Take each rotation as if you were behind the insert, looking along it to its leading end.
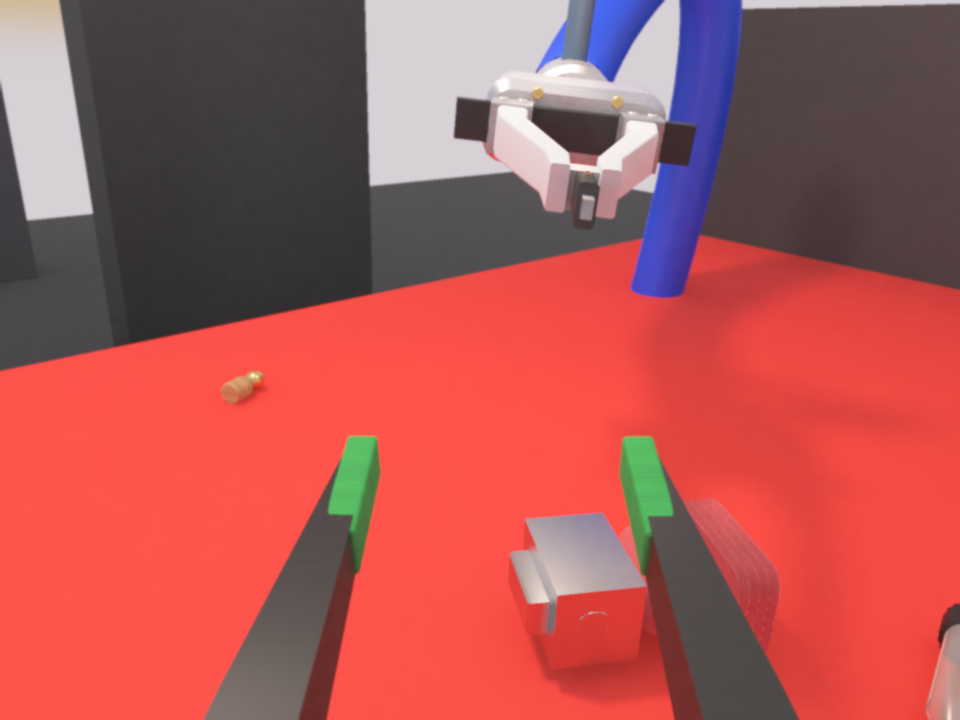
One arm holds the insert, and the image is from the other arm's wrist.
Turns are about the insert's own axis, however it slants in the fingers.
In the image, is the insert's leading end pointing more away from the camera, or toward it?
Toward
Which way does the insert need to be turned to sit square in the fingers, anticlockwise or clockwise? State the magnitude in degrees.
0°
